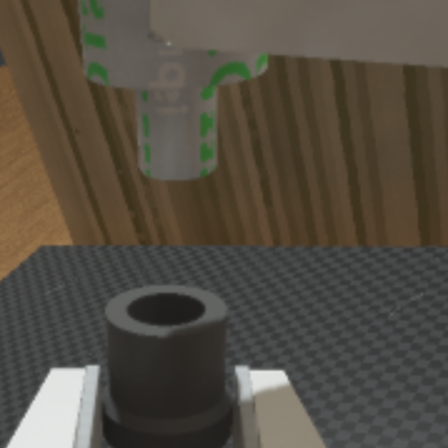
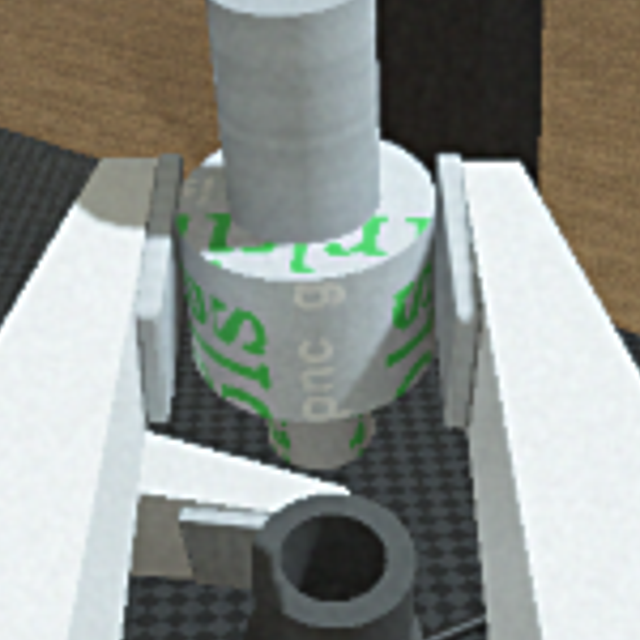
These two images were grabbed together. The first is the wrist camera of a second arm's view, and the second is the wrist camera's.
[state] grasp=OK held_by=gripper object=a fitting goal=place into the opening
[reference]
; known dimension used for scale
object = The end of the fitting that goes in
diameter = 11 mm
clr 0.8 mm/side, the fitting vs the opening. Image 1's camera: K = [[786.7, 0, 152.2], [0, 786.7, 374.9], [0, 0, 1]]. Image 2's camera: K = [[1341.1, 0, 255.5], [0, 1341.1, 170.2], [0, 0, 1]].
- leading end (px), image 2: (320, 433)
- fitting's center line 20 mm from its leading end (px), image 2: (310, 285)
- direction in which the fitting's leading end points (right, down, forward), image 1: [0.04, 0.84, 0.54]
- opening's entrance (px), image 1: (166, 308)
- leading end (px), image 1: (178, 168)
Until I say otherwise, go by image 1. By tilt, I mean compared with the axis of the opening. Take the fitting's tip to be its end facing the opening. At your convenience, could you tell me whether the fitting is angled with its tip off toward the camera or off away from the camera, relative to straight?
Away
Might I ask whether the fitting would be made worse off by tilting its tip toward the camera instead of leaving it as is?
No
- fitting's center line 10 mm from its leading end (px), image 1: (176, 96)
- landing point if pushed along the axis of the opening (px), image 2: (321, 568)
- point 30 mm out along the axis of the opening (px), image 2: (332, 370)
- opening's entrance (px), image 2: (333, 556)
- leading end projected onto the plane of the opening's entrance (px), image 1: (178, 311)
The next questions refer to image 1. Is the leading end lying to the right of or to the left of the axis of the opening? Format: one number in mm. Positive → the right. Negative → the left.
2
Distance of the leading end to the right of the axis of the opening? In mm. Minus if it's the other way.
2
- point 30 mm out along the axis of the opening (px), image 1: (164, 112)
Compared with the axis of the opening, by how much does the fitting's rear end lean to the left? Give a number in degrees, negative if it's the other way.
1.4
